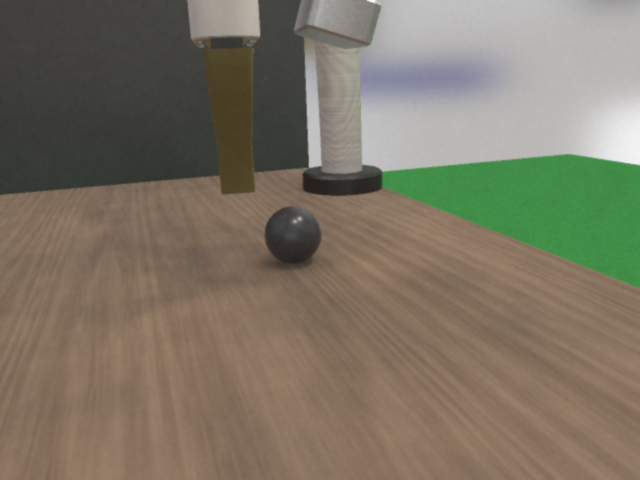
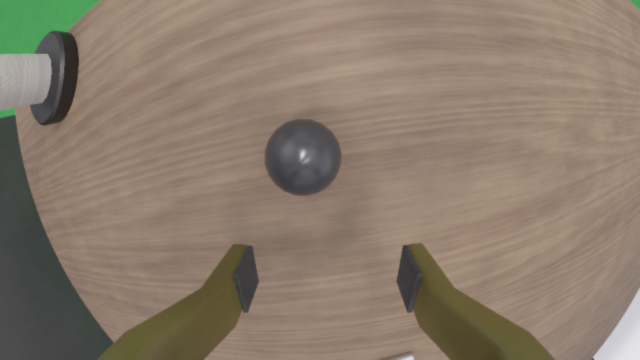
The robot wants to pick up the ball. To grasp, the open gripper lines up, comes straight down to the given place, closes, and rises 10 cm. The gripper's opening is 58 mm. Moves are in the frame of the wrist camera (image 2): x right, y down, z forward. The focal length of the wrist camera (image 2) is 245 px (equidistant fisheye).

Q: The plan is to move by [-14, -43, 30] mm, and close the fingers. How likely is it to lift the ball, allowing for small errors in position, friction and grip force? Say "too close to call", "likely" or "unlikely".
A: likely
